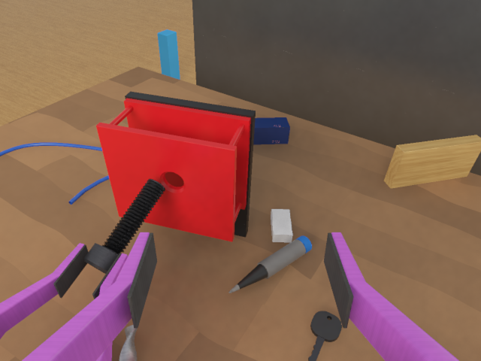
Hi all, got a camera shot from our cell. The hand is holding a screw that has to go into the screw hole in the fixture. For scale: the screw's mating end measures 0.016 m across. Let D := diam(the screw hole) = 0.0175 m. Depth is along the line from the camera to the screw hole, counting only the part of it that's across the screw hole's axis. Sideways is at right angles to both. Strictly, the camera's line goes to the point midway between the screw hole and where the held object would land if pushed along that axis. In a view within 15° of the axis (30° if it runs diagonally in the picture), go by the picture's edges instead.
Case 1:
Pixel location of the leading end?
[157, 184]

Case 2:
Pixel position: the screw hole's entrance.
[172, 182]

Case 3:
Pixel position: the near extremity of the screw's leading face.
[158, 182]

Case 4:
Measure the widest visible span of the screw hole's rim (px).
22 px

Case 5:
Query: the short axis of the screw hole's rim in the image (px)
15 px

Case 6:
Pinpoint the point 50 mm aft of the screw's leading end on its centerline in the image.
[118, 240]

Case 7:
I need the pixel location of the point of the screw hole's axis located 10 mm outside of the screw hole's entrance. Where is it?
[167, 190]

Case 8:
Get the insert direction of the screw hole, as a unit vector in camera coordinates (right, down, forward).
[0.25, -0.60, 0.75]

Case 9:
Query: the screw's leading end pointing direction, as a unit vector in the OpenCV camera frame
[0.46, -0.79, 0.40]

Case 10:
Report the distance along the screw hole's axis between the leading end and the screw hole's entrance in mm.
9 mm

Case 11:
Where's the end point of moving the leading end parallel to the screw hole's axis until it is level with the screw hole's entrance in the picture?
[161, 177]

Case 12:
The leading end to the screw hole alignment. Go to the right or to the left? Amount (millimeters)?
Right, 9 mm

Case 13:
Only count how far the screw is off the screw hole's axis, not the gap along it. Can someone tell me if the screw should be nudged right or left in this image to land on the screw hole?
It should be nudged right.

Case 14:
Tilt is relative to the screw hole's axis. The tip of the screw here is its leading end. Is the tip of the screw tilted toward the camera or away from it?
toward

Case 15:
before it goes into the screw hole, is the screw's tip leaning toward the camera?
yes
